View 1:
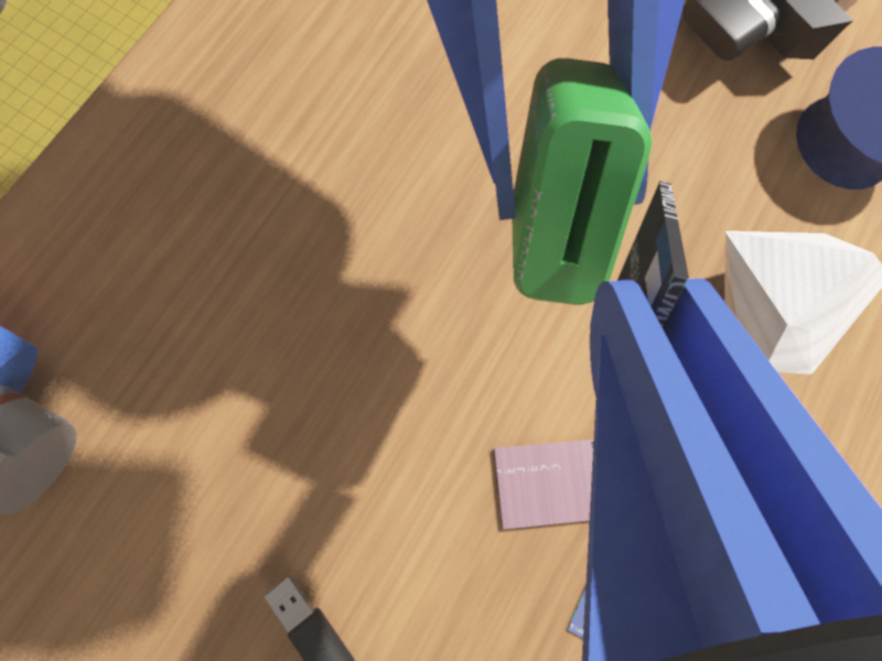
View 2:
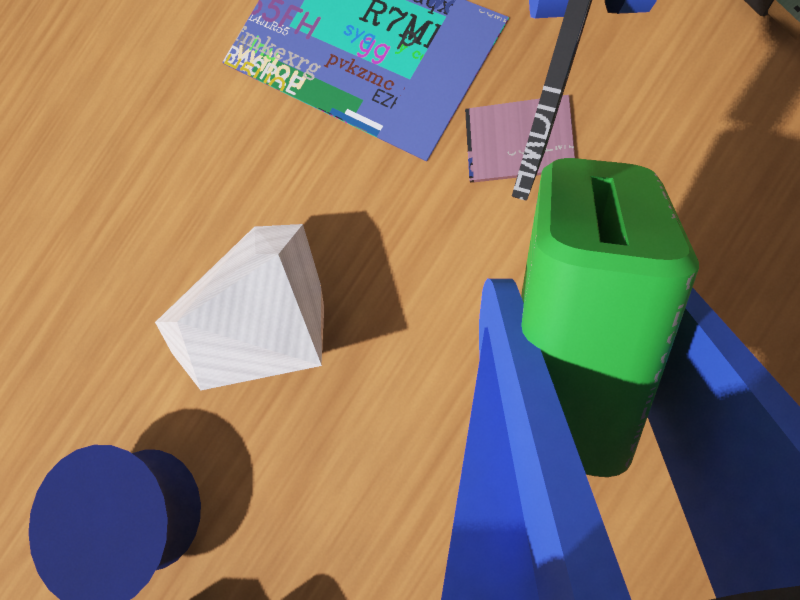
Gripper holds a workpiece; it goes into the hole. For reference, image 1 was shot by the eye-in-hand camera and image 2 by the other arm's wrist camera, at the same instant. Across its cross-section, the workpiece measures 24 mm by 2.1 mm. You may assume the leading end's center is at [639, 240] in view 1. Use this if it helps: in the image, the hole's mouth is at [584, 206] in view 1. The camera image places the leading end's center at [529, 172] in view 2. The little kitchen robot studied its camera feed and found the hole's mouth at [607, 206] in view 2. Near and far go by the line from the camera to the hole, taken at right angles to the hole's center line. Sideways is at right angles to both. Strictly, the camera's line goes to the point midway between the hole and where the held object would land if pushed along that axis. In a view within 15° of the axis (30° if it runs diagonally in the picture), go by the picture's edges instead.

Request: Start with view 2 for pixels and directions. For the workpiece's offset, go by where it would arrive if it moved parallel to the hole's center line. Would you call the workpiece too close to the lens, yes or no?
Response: No

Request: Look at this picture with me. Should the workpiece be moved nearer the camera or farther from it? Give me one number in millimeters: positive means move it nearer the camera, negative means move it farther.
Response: +3 mm

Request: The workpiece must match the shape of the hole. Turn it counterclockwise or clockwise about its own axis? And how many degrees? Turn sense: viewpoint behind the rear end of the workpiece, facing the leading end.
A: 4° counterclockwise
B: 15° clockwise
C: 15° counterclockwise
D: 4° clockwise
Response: A

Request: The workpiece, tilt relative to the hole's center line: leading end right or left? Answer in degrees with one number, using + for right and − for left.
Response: -8

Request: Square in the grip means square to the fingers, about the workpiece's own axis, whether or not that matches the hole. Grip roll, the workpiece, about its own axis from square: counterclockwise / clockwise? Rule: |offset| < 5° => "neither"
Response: clockwise

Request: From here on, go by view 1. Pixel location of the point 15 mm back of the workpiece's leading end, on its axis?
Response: [643, 282]

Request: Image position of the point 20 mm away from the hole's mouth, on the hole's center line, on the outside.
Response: [597, 262]

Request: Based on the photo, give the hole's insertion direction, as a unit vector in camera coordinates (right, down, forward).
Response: [0.08, -0.61, 0.79]

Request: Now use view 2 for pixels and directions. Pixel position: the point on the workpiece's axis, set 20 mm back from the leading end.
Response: [574, 25]

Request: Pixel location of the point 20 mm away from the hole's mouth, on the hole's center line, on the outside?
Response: [643, 52]

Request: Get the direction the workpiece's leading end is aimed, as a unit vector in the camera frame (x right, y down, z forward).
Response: [-0.16, 0.82, 0.54]

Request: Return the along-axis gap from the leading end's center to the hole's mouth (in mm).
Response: 2 mm

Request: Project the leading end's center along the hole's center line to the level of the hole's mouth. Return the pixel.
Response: [527, 186]

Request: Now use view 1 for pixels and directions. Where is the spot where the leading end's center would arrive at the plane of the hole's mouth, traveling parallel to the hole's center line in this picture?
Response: [637, 234]
